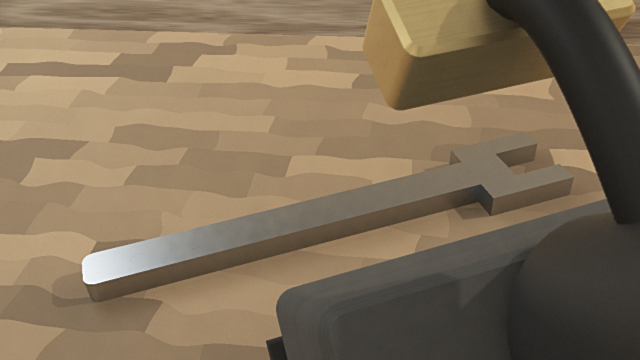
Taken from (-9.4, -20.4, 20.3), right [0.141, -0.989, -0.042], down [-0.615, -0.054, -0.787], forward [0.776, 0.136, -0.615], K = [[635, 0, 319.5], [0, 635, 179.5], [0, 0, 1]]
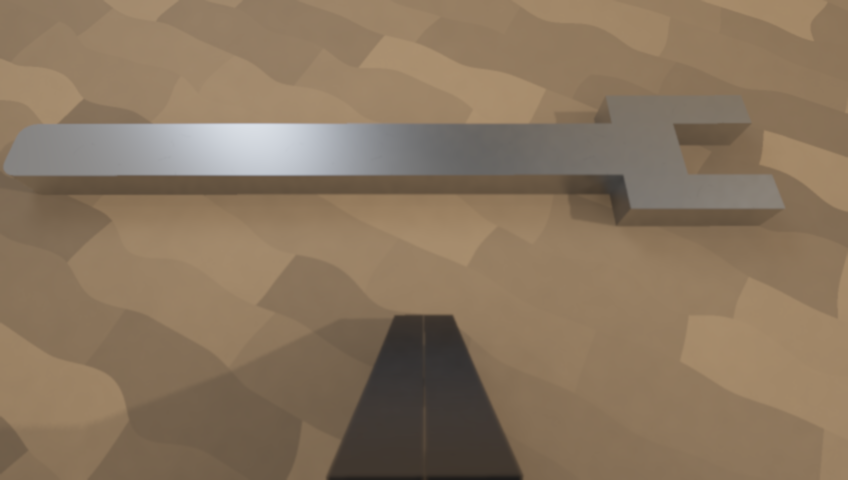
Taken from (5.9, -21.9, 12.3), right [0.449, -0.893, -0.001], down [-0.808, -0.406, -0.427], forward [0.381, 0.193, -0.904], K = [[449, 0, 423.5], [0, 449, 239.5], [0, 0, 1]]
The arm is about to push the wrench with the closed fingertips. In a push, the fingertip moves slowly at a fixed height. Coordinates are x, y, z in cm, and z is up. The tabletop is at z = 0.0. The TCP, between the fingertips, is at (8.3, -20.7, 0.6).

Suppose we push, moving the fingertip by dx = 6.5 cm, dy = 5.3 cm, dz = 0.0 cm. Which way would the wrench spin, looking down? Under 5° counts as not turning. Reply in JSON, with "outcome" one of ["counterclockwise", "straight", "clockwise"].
{"outcome": "clockwise"}
